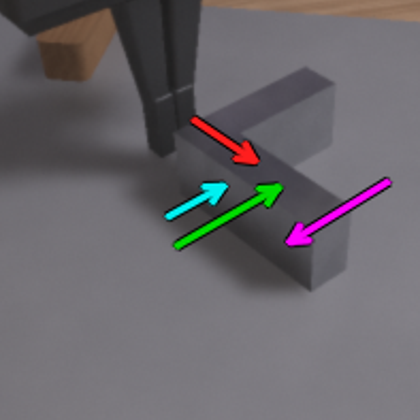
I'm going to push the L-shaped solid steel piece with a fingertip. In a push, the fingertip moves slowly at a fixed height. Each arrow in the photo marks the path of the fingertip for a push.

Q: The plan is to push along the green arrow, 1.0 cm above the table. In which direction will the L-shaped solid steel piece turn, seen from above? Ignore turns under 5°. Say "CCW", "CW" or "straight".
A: CCW
